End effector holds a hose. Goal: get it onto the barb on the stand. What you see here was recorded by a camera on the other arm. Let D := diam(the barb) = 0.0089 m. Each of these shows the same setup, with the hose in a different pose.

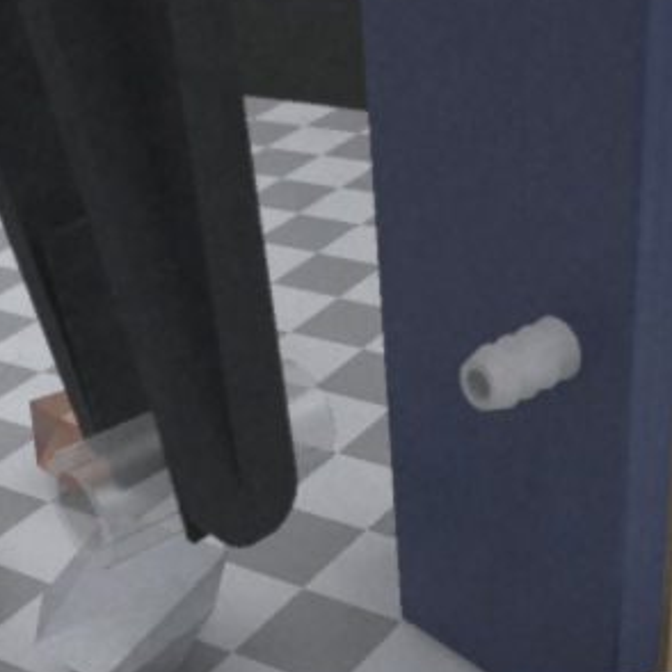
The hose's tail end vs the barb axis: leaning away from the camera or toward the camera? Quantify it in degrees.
0 degrees

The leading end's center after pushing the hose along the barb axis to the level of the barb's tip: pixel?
(480, 330)

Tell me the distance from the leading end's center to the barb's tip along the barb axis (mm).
28.8 mm

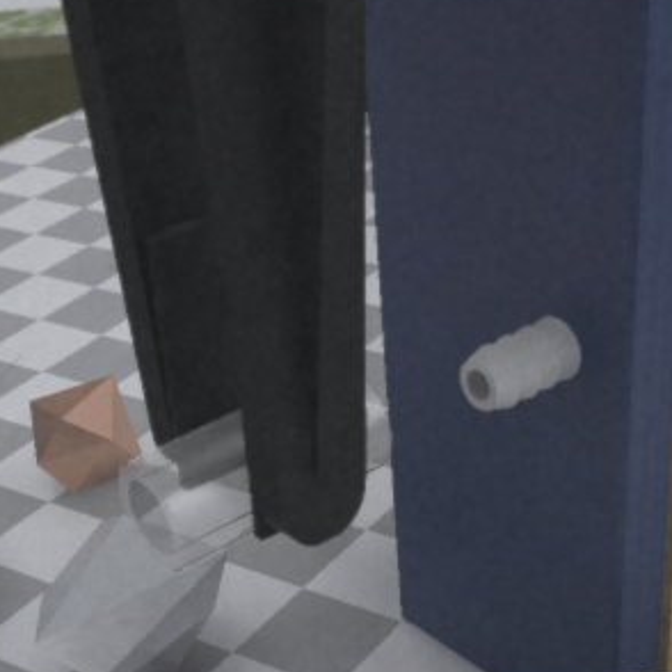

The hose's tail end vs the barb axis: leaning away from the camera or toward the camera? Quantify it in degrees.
Away, 2 degrees

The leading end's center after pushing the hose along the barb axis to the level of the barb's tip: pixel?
(478, 360)

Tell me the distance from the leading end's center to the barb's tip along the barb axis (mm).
20.0 mm

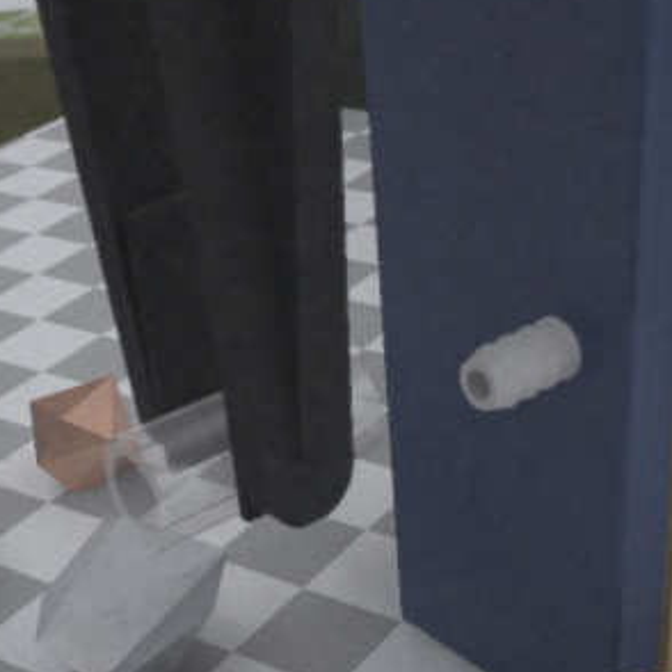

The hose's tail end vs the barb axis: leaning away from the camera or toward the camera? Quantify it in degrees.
0 degrees

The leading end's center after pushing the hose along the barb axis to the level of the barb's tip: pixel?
(481, 338)

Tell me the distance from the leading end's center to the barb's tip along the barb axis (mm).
21.7 mm

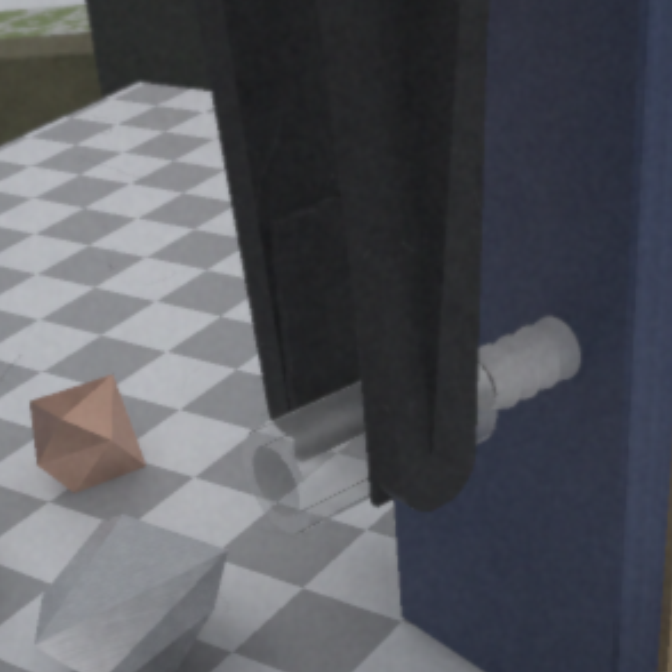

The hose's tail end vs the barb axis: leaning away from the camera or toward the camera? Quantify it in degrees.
0 degrees

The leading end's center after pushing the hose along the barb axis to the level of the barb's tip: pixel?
(478, 385)

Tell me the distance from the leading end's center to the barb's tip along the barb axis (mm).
2.9 mm

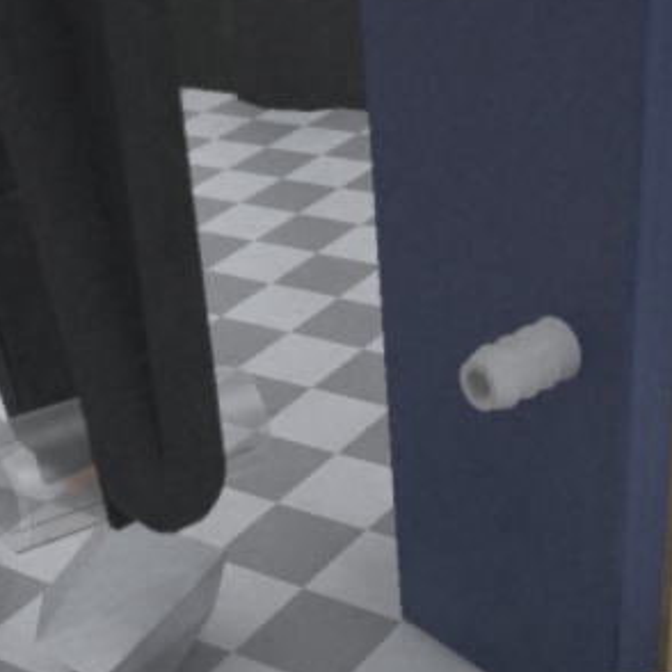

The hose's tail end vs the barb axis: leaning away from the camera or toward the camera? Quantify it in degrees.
Toward, 3 degrees

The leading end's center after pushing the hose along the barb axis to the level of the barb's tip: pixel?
(472, 307)

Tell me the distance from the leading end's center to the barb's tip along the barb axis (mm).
36.7 mm

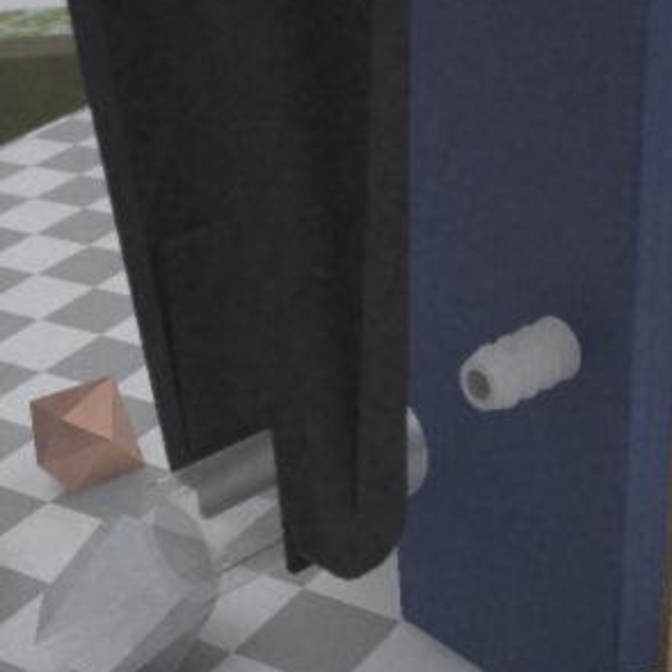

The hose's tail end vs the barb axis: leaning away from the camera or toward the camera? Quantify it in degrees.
Toward, 7 degrees

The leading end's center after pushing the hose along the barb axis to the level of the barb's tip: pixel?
(542, 364)

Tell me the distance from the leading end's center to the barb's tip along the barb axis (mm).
25.0 mm

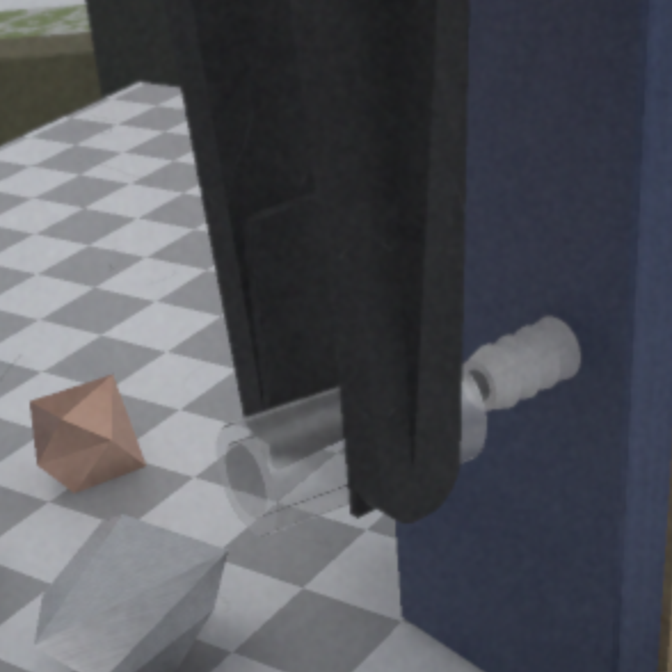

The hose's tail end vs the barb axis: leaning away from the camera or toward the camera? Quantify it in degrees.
Away, 2 degrees

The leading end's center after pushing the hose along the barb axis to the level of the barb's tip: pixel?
(504, 383)

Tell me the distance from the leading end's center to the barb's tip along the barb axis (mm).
8.7 mm

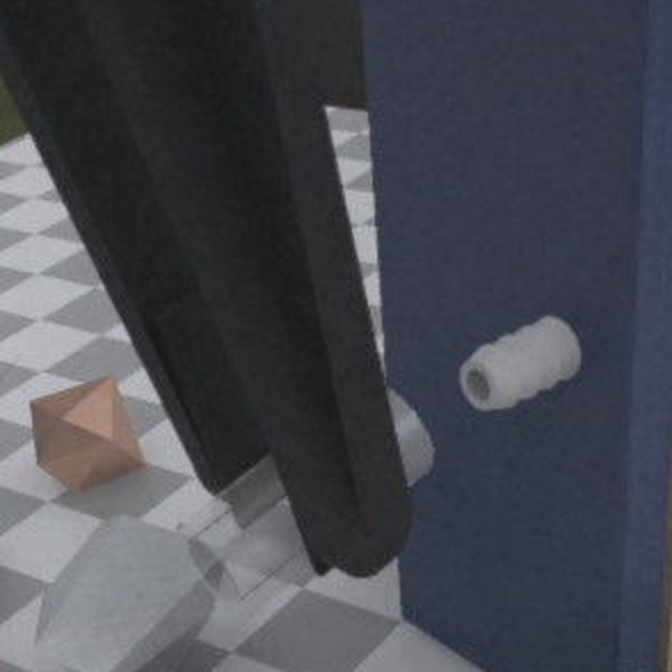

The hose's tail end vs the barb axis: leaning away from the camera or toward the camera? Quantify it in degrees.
Away, 5 degrees

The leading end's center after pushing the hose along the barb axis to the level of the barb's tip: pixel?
(486, 383)

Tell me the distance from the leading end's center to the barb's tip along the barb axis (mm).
15.5 mm
